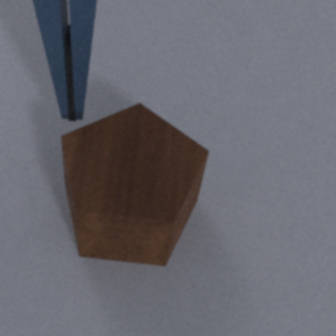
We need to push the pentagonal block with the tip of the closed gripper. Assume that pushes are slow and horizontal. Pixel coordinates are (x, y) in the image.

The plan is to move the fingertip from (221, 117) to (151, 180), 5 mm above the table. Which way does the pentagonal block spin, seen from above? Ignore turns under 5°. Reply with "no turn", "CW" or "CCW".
no turn
